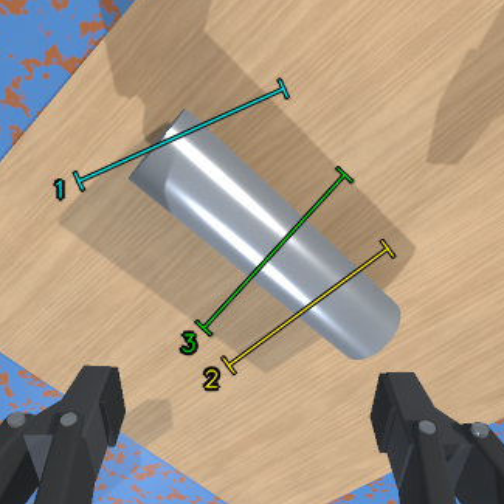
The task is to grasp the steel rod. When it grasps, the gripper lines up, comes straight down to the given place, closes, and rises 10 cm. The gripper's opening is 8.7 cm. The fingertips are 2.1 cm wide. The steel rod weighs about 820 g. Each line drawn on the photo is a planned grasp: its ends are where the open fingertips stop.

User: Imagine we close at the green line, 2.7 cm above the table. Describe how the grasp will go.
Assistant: It slips out of the fingers as they lift.
